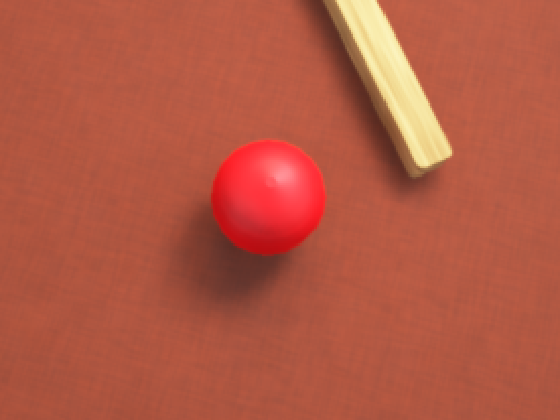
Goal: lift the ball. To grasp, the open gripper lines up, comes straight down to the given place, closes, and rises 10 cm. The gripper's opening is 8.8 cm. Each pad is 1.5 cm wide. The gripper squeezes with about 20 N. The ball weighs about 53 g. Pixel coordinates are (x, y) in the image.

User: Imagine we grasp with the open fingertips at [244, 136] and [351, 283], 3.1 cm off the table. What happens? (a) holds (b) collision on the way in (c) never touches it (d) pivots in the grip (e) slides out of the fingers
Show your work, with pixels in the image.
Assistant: Way in: clear.
The fingers overlap it by 2.4 cm from their tips.
Width at the pads: 5.3 cm
Once gripped, the pads press on it about 10° from head-on.
Weight: about 53 g
Center of mass: [267, 197], 0.8 cm horizontally from the middle of where it's gripped
The pads can hold that.
Answer: a
